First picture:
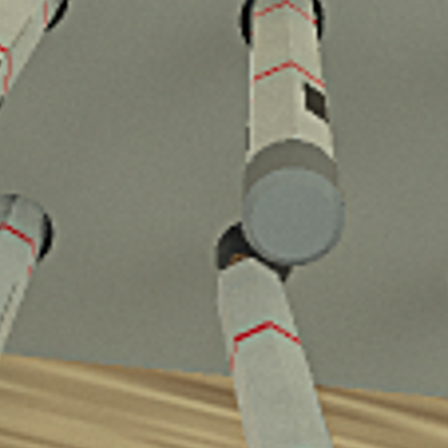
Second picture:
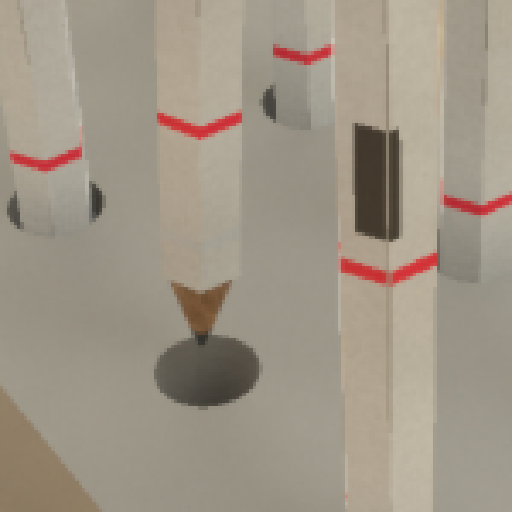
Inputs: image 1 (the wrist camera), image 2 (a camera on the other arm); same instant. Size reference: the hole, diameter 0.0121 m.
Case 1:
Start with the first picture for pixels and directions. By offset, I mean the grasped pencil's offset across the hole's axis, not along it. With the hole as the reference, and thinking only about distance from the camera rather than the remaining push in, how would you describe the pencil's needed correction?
Further from the camera
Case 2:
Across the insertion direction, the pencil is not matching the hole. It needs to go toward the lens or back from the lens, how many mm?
Back from the lens, 1.1 mm.
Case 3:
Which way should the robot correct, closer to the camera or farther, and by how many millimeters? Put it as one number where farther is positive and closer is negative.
+1.1 mm
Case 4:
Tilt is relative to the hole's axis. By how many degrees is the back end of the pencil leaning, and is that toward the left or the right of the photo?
7°, toward the right.
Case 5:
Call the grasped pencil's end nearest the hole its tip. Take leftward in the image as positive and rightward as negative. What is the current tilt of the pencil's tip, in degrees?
7°
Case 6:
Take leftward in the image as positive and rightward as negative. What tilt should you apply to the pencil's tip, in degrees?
-7°
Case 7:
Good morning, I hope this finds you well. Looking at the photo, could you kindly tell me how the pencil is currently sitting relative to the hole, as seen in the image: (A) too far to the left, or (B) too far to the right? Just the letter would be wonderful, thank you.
A
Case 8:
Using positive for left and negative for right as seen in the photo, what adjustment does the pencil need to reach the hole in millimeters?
-2.6 mm
